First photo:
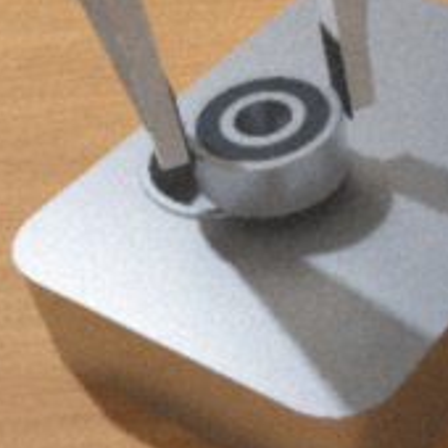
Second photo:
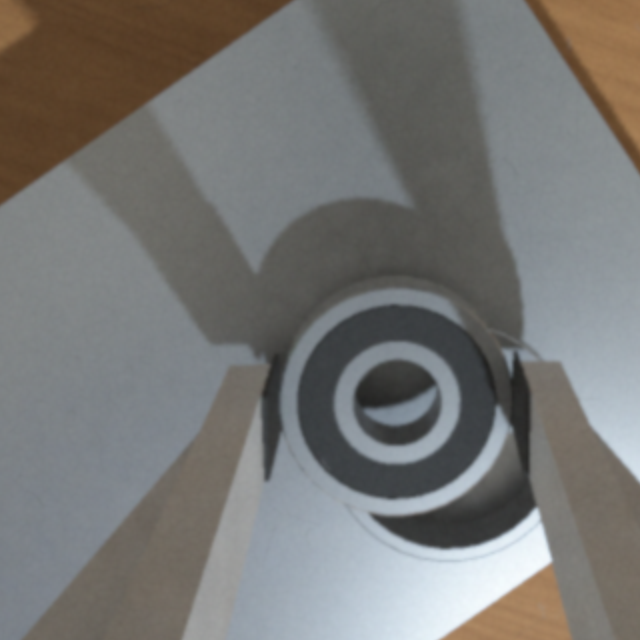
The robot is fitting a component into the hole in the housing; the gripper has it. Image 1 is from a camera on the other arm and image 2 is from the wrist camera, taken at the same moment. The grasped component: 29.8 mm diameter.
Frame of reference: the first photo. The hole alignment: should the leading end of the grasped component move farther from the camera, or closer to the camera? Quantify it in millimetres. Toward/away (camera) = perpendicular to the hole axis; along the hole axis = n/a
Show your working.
The first photo: leading end at (274, 164), hole at (225, 156)
The second photo: leading end at (395, 384), hole at (451, 443)
Let g be the gap along the axis, d the offset away from the first photo's camera, and s the offset to the right in the first photo
s ≈ 8.9 mm
In the first photo it looks -3.6 mm out along the axis: 0.78 g + 0.62 d - 0.02 s = -3.6
In the second photo it looks -9.3 mm out along the axis: 0.24 g + 0.92 d - 0.31 s = -9.3
Solving: g = 1.6 mm, d = -7.5 mm
Final answer: 7.5 mm farther
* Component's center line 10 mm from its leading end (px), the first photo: (264, 123)
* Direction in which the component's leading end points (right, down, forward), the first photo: [0.09, 0.69, 0.72]
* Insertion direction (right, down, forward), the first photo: [0.06, 0.69, 0.72]
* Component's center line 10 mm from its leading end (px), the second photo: (397, 400)
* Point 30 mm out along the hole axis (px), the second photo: (462, 507)
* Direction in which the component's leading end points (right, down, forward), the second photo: [-0.10, -0.14, 0.99]
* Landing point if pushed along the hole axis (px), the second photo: (395, 382)
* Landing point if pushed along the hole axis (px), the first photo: (275, 170)
